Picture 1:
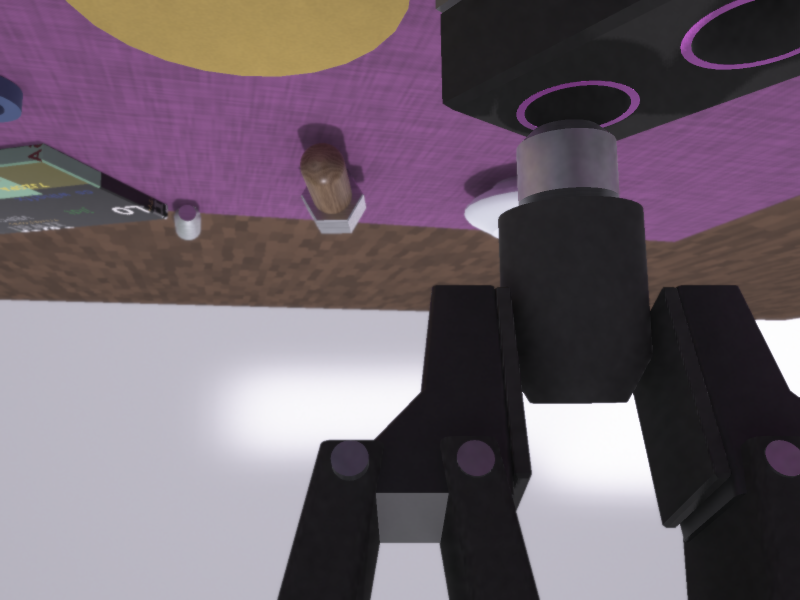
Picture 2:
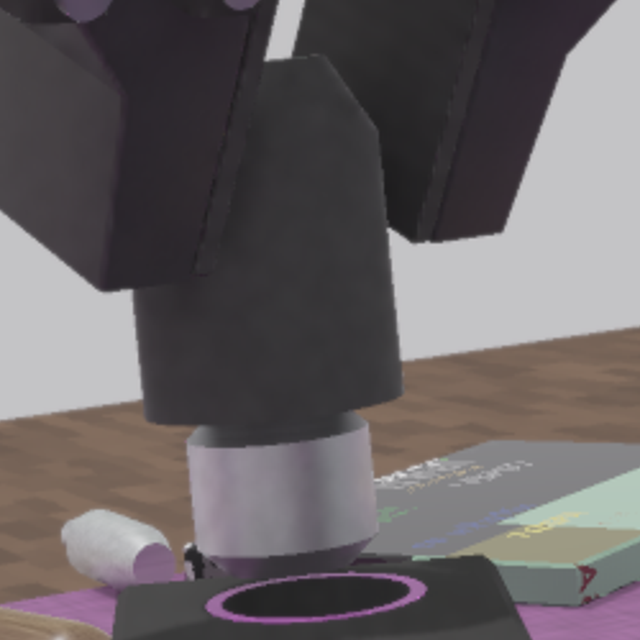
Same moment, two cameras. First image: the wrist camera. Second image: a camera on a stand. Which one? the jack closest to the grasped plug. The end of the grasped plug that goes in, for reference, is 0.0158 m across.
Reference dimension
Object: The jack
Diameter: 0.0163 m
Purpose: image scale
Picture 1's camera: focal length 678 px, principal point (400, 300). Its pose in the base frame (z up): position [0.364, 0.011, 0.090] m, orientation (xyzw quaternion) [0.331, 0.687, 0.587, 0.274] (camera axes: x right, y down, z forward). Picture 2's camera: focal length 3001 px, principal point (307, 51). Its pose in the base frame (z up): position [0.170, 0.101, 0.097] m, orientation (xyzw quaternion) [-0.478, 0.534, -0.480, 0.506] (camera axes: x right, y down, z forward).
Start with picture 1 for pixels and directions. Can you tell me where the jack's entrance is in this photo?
(576, 109)
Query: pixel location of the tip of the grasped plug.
(564, 132)
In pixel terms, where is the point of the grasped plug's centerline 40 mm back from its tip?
(576, 378)
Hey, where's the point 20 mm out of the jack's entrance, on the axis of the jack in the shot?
(583, 232)
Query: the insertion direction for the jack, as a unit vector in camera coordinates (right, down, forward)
[-0.01, -0.99, 0.16]
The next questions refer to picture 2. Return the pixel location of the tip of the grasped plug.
(290, 565)
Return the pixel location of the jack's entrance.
(316, 597)
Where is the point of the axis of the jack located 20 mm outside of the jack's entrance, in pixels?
(297, 364)
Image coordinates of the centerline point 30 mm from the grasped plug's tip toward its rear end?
(255, 220)
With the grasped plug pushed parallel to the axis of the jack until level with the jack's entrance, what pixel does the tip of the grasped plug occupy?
(292, 589)
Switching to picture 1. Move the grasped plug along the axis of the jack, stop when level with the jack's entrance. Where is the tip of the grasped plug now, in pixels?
(564, 120)
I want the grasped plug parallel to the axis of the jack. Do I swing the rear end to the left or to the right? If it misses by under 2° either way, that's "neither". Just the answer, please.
neither
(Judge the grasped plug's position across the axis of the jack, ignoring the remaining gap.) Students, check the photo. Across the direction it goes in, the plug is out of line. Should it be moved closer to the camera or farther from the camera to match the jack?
Closer
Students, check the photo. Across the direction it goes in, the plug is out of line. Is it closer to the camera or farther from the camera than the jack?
Farther
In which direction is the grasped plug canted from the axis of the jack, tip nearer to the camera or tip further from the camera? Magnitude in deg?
nearer, 1°
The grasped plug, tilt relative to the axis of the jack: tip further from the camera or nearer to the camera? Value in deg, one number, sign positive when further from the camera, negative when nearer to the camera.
-1
